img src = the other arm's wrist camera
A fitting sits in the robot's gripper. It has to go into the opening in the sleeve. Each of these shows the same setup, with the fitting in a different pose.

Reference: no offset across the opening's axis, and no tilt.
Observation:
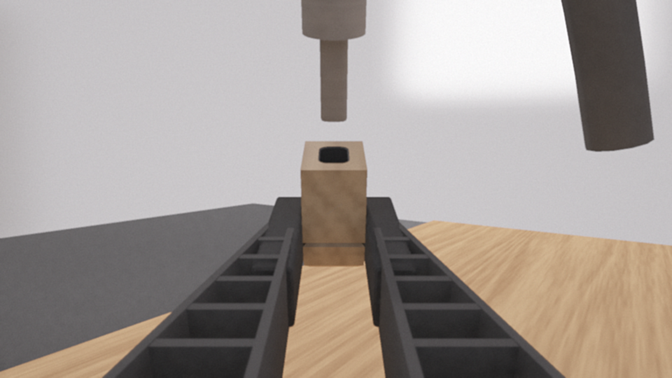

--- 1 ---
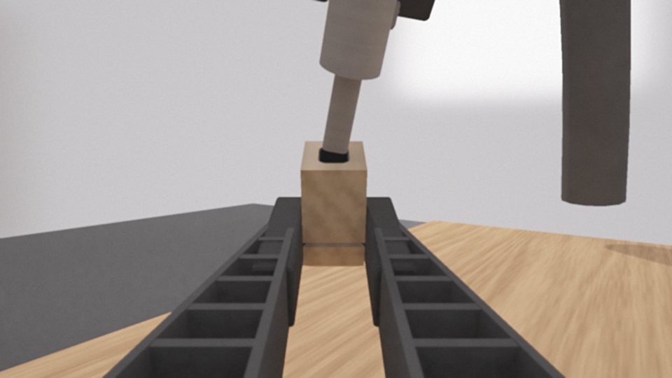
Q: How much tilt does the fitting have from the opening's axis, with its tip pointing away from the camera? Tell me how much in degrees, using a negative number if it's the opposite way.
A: 0
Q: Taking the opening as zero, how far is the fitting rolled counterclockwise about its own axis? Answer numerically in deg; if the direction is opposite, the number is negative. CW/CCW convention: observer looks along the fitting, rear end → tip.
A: -2
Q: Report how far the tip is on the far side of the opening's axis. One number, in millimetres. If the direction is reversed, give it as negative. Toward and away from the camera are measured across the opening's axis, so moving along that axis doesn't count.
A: -2
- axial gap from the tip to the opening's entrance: 3 mm

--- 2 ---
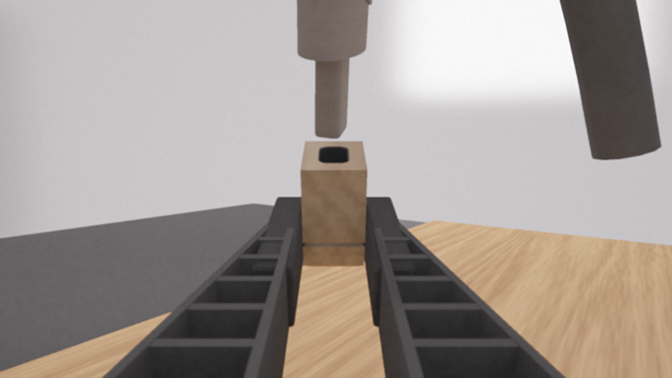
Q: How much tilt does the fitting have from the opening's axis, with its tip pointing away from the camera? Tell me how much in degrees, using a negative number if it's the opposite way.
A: 2
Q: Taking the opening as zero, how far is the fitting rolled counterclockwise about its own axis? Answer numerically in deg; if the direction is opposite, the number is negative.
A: -14
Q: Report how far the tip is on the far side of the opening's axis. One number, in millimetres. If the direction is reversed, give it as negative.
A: -2
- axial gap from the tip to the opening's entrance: 7 mm
